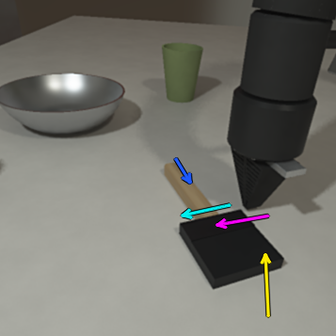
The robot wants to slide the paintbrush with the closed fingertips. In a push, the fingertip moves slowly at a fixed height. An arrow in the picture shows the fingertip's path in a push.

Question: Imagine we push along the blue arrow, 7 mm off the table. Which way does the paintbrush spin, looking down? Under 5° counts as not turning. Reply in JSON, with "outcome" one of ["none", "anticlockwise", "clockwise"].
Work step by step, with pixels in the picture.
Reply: The push goes from [175, 159] to [190, 182].
In the picture, it goes mostly down.
The center of mass is at [212, 224].
The push's line passes through the center of mass.
Pushing down, through the center of mass, slides it with almost no turn.
Answer: {"outcome": "none"}
